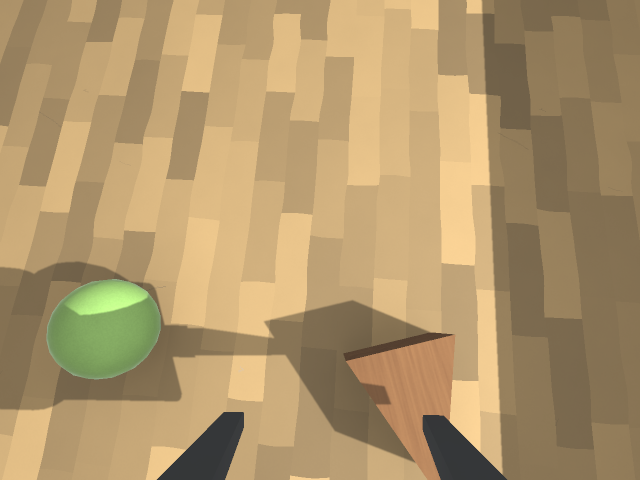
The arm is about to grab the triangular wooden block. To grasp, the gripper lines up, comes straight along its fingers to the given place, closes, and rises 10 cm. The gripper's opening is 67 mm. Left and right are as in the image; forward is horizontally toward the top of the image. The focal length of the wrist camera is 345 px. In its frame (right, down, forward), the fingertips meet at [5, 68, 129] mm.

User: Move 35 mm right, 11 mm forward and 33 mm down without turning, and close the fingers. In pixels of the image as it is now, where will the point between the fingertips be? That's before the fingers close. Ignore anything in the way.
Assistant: [406, 377]

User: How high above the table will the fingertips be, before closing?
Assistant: 21 mm

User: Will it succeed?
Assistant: Yes
